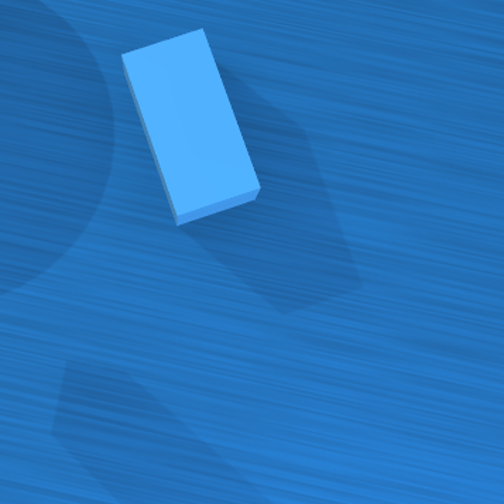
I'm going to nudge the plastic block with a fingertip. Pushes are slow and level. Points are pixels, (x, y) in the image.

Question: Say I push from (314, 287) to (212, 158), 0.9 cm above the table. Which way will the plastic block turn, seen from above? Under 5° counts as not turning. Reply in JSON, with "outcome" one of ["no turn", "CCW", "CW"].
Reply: {"outcome": "no turn"}
